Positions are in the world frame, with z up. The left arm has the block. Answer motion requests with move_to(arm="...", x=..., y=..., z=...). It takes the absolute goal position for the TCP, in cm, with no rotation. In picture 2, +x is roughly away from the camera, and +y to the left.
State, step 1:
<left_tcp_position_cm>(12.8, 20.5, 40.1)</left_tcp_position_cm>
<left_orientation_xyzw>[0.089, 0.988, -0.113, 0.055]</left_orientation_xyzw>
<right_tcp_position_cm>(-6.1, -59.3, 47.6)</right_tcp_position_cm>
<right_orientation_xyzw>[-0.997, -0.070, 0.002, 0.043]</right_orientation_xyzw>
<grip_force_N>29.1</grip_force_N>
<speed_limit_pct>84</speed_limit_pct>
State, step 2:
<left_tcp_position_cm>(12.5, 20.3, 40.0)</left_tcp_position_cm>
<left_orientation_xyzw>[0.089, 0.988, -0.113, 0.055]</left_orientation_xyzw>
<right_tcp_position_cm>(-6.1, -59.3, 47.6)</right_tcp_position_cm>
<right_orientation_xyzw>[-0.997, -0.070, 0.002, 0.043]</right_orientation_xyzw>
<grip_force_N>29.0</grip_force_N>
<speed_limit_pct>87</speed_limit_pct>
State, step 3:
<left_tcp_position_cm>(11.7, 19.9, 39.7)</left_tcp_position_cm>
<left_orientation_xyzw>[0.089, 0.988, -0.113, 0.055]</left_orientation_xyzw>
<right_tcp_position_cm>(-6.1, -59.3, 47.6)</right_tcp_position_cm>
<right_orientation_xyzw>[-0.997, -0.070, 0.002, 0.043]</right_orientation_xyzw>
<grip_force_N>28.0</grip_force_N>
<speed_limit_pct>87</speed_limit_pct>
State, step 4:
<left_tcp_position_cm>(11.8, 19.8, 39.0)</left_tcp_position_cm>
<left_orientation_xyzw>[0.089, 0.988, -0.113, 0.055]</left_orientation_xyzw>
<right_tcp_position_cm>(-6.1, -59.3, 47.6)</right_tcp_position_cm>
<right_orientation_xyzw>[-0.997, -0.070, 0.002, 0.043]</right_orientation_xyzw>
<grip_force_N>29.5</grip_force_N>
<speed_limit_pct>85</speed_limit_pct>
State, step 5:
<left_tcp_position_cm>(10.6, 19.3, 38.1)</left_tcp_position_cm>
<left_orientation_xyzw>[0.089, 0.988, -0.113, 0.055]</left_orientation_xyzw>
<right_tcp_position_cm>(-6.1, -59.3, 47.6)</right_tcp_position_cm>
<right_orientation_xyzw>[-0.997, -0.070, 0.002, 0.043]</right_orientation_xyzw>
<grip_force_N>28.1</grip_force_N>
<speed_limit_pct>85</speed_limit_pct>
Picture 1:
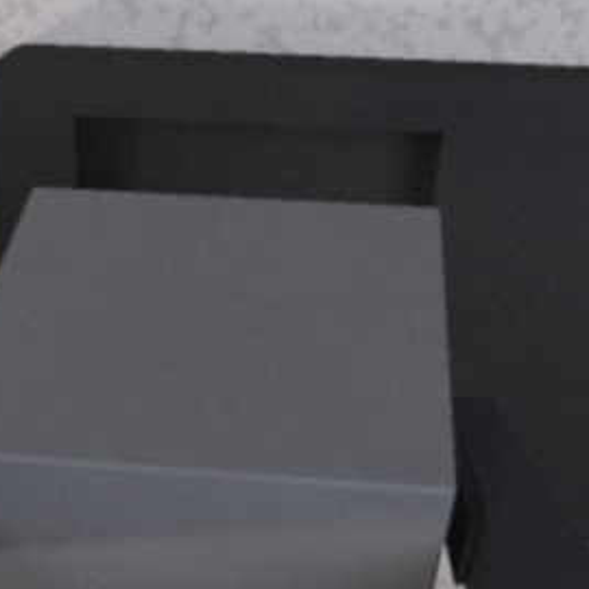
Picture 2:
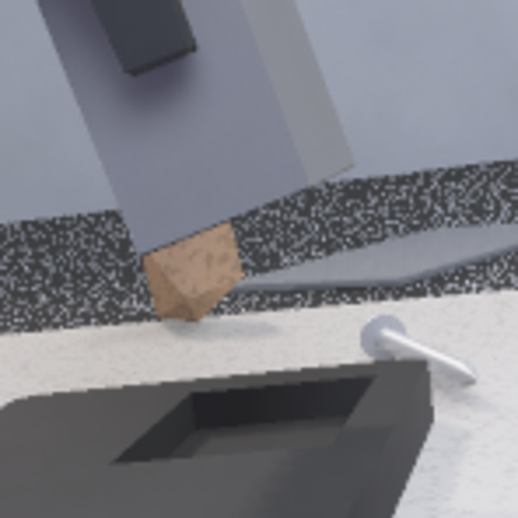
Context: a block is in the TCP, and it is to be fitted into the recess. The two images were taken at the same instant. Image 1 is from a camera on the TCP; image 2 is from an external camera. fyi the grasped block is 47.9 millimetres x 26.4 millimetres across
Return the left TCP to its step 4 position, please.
move_to(arm="left", x=11.8, y=19.8, z=39.0)
